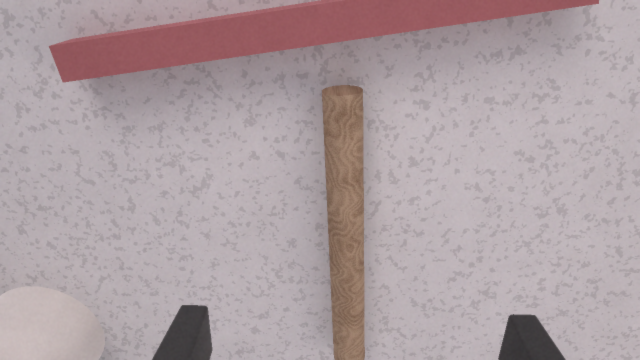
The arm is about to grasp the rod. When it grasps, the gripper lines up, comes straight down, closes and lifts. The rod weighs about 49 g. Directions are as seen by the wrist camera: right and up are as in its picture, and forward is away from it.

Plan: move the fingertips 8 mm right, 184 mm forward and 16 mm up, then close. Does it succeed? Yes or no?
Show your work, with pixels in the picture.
Open fingertips: (290, 211) and (400, 214)
Their height above the table: 6 mm
Way in: clear.
The fingers overlap it by 17 mm from their tips.
Width at the pads: 23 mm
Once gripped, the pads press on it head-on.
Weight: about 49 g
Center of mass: (346, 242), 19 mm horizontally from the middle of where it's gripped
The pads can hold that.
Answer: Yes

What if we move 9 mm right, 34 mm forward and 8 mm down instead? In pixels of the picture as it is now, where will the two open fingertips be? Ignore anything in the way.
(264, 320) and (488, 326)

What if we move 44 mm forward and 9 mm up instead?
(241, 260) and (451, 266)

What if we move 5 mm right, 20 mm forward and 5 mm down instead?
(243, 323) and (490, 330)
